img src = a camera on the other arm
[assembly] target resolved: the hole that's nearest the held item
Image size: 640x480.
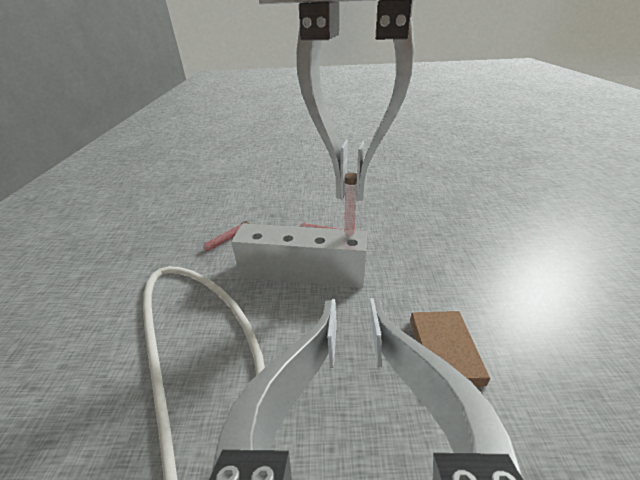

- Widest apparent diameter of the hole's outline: 11 px
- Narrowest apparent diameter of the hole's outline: 7 px
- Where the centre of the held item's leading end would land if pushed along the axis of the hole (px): [349, 236]
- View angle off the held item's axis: 54°
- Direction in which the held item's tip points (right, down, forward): [0.02, 0.79, 0.61]
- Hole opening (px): [352, 242]
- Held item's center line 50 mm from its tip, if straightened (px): [350, 181]
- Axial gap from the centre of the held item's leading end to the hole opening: 1.1 mm
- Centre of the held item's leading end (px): [349, 235]
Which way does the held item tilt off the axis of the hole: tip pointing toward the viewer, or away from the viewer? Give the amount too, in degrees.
0°
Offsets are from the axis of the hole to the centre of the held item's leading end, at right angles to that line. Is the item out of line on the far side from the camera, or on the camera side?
On the far side from the camera, 8.7 mm.
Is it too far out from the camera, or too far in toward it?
Too far out from the camera, 8.7 mm.
